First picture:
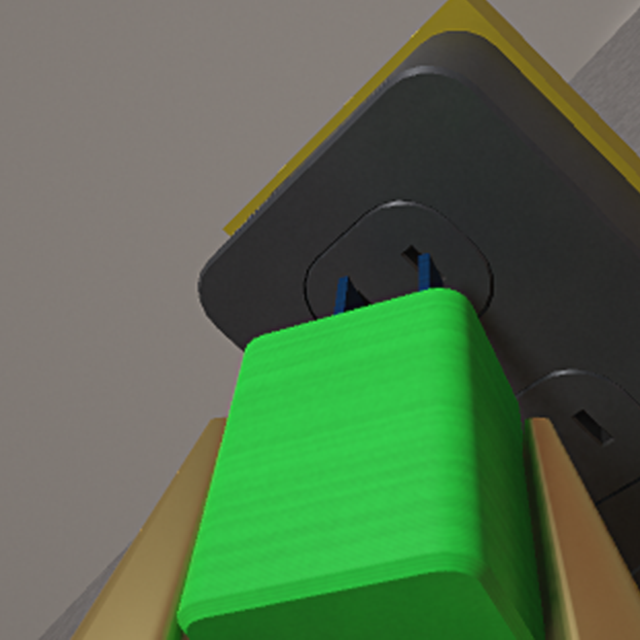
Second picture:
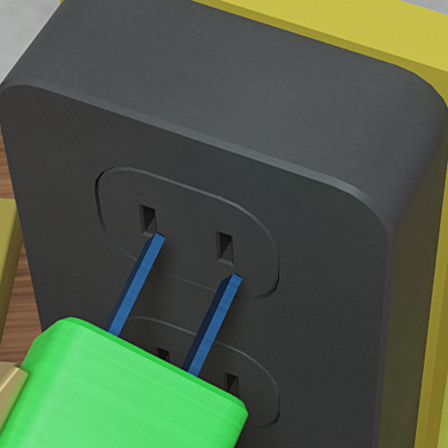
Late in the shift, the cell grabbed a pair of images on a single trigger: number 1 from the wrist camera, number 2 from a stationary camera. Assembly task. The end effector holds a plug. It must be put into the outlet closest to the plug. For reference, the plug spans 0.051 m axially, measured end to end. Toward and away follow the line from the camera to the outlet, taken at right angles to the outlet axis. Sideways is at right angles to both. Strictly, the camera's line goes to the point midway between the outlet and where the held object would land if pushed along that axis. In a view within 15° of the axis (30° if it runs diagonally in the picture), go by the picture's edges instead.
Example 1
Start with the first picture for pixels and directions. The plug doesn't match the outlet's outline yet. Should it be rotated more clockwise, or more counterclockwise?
It should be rotated more counterclockwise.
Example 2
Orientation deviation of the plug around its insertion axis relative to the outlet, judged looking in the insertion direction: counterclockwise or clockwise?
clockwise
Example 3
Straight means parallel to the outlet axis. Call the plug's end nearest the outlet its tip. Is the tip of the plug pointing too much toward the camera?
Yes
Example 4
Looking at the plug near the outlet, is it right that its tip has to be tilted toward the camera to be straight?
No
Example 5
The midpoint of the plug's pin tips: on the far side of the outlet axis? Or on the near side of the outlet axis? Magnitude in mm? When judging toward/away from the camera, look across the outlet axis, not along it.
5 mm to the near side
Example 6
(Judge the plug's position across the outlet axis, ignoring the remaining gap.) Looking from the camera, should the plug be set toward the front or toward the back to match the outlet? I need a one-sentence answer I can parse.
It should be set toward the back.
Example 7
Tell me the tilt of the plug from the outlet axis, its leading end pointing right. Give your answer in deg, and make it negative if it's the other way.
-15
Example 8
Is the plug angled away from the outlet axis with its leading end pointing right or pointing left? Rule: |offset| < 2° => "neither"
left
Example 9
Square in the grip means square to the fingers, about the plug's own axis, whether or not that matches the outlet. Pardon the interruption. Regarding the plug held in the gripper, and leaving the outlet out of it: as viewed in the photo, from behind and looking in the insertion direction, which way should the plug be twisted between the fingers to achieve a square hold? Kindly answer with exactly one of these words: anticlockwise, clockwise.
clockwise
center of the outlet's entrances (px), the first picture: (396,289)
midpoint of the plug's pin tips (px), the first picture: (391,278)
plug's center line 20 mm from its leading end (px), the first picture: (385,388)
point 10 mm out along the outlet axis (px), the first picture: (379,325)
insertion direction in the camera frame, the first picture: [0.20, -0.35, 0.91]
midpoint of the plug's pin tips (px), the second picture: (194,257)
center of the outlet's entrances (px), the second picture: (186,235)
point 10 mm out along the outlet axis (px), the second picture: (156,285)
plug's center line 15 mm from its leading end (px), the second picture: (151,349)
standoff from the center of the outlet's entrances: 5 mm
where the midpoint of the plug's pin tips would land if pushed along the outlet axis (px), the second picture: (210,231)
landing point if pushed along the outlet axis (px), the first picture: (399,261)
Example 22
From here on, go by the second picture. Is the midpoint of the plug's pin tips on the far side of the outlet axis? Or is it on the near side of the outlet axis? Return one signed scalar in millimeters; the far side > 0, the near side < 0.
-4
